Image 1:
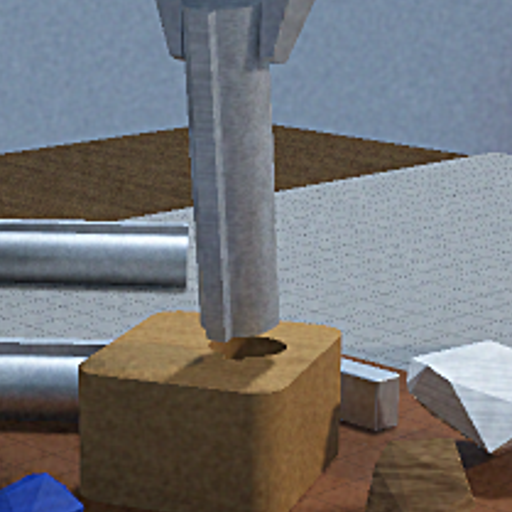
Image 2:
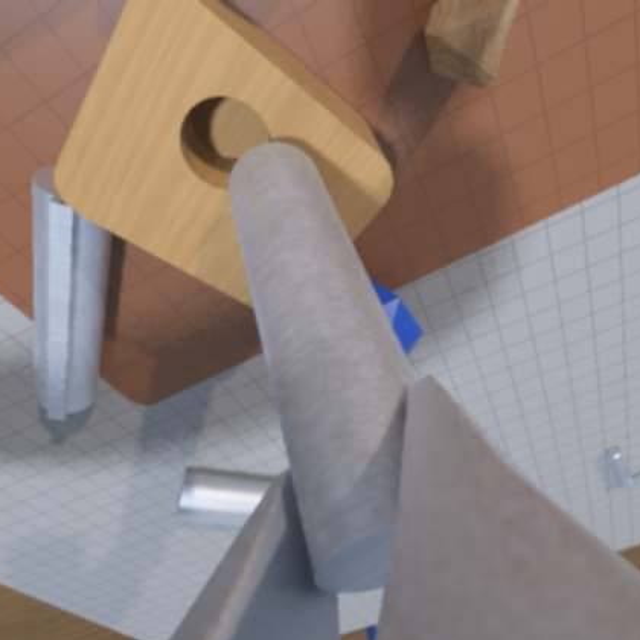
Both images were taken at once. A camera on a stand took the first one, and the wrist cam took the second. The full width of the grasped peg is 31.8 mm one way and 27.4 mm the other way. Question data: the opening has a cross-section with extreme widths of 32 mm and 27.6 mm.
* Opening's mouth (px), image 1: [247, 346]
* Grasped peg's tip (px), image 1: [239, 320]
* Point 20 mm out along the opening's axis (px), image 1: [248, 291]
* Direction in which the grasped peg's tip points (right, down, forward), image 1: [0.09, 0.92, 0.37]
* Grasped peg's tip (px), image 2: [274, 188]
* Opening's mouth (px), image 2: [226, 146]
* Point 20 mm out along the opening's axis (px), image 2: [223, 170]
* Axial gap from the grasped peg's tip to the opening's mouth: 13.7 mm
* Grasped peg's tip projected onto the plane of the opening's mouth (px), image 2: [273, 171]
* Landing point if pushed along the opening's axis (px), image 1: [239, 358]
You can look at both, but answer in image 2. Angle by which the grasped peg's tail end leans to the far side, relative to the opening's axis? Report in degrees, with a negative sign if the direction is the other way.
5
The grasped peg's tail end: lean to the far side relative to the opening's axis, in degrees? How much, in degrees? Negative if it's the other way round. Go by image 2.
5
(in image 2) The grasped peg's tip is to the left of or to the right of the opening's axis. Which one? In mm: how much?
Right, 14.7 mm
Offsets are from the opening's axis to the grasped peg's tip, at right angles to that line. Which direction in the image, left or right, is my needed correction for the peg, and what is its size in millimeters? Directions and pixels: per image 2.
Left, 14.7 mm
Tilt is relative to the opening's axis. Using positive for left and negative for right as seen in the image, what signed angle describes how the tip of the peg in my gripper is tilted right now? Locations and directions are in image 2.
9°
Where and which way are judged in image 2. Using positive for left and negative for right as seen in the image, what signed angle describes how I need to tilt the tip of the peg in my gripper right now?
-9°
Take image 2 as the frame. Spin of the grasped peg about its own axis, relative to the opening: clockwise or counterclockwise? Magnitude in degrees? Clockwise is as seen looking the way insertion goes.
Clockwise, 8°
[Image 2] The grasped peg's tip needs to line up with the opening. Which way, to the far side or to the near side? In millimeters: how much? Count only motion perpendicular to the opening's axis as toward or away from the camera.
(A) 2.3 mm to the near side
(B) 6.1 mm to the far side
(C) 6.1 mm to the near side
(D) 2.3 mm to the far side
C
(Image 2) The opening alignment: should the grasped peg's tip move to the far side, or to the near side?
Near side
